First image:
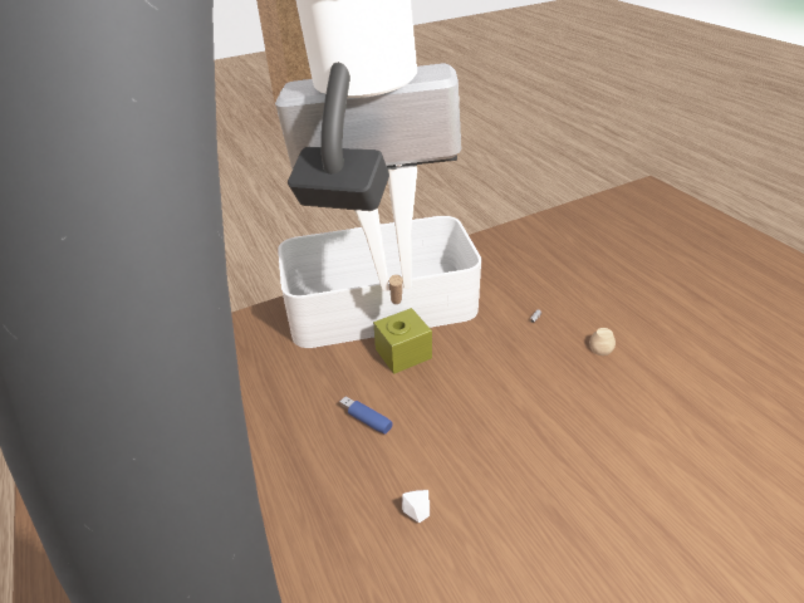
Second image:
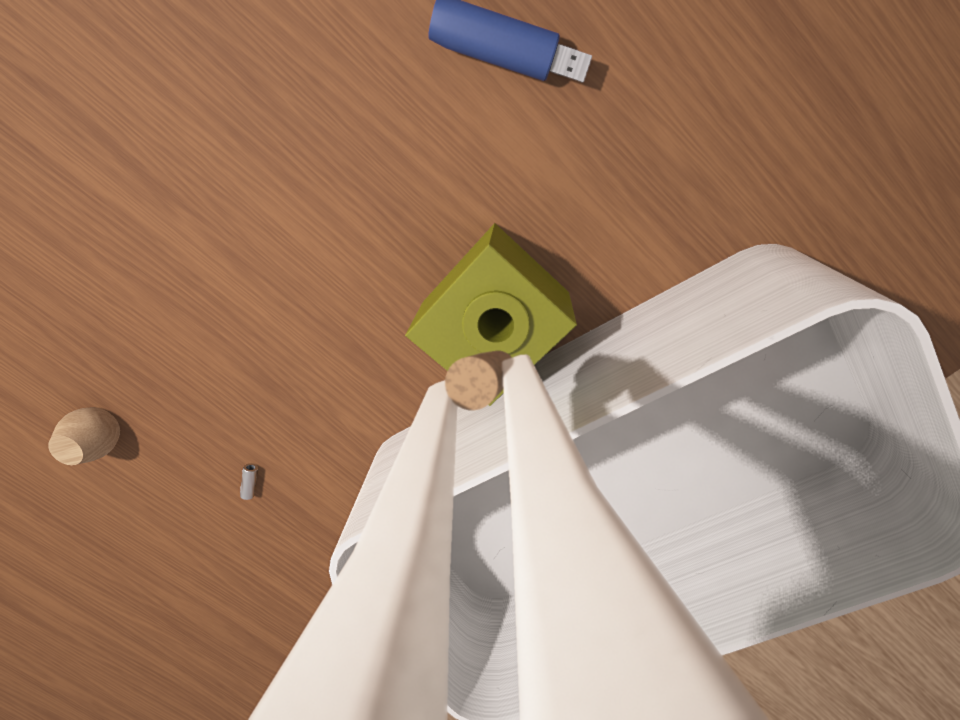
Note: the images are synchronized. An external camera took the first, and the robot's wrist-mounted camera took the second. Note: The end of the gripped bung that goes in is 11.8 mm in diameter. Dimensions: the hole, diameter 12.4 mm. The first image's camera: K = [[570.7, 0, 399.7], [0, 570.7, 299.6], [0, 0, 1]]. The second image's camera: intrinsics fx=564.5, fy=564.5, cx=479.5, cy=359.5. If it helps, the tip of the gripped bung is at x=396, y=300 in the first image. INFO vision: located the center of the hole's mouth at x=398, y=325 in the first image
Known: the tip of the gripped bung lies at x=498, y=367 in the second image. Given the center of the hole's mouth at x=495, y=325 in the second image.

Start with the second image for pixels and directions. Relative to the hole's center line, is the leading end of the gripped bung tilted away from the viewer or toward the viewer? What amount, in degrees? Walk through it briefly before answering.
Leading end at x=498, y=367
30 mm back along its center line: x=475, y=381
If it were straight, that would be at x=492, y=419
The difference has a component of 32.4 px toward the viewer
At about 3.68 px/mm, that's 32.4 / 3.68 = 8.8 mm
Its rear end leans asin(8.8 / 30) = 17° that way, so its leading end points away from the viewer
Answer: Away, 17°
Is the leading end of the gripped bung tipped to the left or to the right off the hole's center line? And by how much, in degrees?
Right, 10°
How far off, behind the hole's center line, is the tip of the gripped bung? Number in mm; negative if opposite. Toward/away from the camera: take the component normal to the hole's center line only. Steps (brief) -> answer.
The second image: leading end at x=498, y=367, hole at x=495, y=325
The first image: leading end at x=396, y=300, hole at x=398, y=325
Let g be the gap along the axis, d the offset away from the second image's camera, and s the offset to the right in the second image
s ≈ 2.3 mm
In the second image it looks 12.0 mm out along the axis: 0.35 g + 0.94 d - 0.02 s = 12.0
In the first image it looks 24.0 mm out along the axis: 0.75 g + 0.59 d + 0.31 s = 24.0
Solving: g = 29.7 mm, d = 1.8 mm
Answer: 1.8
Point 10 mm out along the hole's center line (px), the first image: x=398, y=317
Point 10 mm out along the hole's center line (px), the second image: x=494, y=336
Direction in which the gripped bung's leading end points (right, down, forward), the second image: [0.21, -0.09, 0.97]
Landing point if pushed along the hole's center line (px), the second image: x=502, y=331
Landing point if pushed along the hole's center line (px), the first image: x=397, y=323
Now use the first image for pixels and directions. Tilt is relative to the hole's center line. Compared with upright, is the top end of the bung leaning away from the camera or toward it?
toward
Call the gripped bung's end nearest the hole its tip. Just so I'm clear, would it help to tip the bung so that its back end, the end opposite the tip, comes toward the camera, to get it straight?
No
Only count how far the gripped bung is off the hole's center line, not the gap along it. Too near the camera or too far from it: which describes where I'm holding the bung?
Too far from it.
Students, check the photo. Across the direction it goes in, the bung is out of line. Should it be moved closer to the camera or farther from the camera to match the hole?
Closer
